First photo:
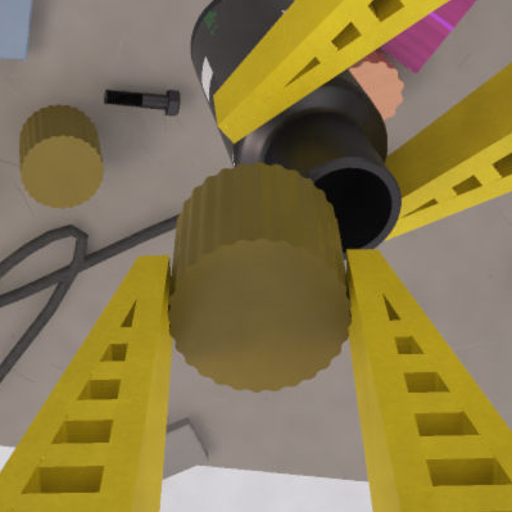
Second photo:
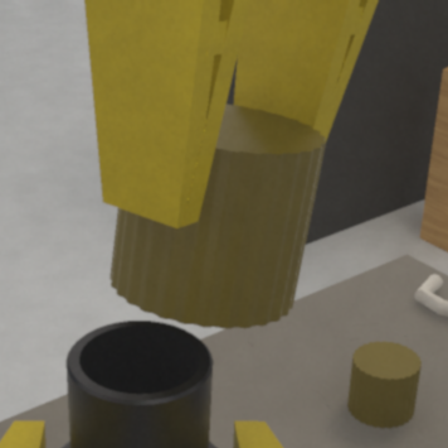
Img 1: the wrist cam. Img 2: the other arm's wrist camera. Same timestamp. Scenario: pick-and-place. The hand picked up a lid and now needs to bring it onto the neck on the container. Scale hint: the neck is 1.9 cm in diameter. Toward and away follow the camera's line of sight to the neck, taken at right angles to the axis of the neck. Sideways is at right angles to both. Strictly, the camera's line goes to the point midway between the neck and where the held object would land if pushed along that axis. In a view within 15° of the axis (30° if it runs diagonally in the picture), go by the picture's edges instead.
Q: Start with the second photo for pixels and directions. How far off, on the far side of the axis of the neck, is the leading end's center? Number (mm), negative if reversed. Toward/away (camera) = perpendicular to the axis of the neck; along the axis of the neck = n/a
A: +12.7
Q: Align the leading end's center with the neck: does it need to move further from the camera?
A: No
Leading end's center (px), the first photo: (256, 235)
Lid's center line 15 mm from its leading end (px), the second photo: (218, 183)
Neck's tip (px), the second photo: (139, 358)
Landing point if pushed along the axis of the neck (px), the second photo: (200, 307)
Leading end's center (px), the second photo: (201, 288)
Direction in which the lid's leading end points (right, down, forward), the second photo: [-0.11, 0.90, 0.43]
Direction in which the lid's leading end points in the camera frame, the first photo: [0.02, -0.46, 0.89]
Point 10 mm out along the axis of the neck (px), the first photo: (362, 242)
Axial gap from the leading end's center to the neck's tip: 3.1 mm
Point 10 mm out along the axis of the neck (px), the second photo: (139, 291)
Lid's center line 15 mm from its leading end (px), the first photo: (258, 287)
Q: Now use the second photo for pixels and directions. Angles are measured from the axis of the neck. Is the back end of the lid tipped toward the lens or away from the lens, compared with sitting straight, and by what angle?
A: Away from the lens, 8°
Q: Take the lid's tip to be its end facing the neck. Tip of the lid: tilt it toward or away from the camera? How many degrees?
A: Away, 8°
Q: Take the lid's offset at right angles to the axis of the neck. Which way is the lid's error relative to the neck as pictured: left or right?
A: Right
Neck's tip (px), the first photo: (344, 211)
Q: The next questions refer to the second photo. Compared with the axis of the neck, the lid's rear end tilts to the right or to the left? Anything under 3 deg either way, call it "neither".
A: Right
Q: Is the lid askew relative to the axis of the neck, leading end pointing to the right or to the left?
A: Left
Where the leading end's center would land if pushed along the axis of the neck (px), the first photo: (253, 225)
